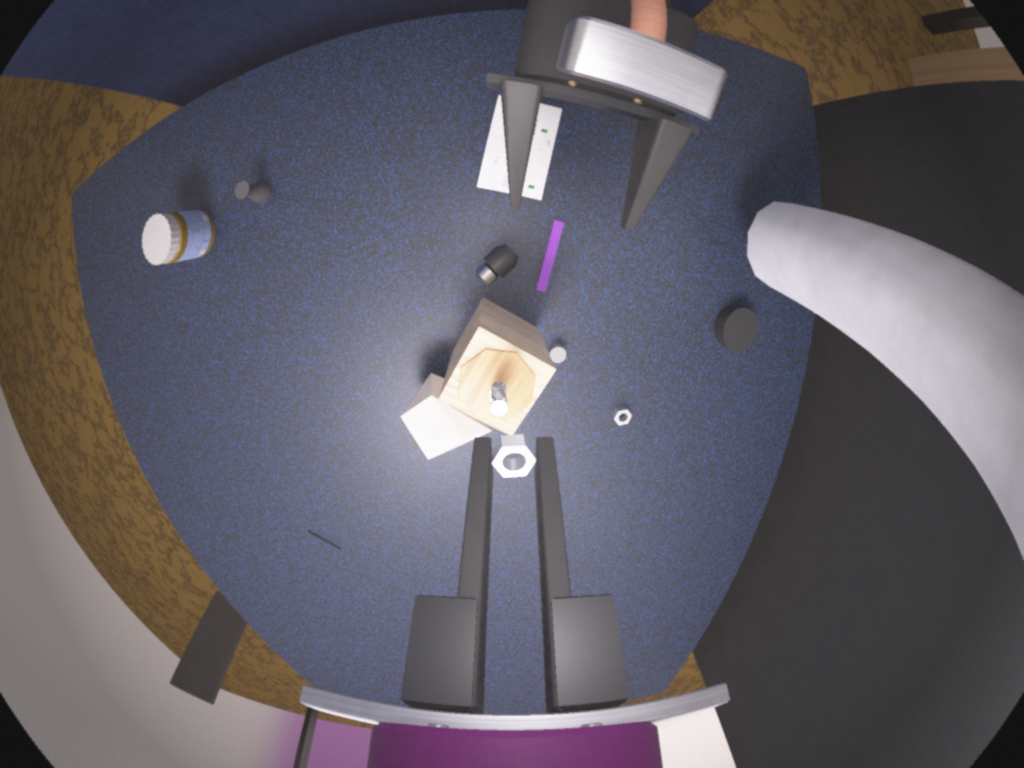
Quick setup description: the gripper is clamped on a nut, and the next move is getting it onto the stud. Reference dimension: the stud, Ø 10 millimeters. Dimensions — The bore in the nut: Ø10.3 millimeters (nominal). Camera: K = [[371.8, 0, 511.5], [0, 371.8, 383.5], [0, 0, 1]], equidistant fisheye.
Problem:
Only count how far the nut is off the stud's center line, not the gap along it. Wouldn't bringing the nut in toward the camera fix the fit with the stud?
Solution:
No

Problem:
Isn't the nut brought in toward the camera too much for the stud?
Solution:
Yes

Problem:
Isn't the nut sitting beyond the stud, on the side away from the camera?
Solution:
No

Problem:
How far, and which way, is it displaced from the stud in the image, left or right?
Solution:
5.0 mm right

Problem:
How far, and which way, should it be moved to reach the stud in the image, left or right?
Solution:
5.0 mm left

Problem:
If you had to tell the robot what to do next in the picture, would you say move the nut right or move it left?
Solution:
I'd say move it left.
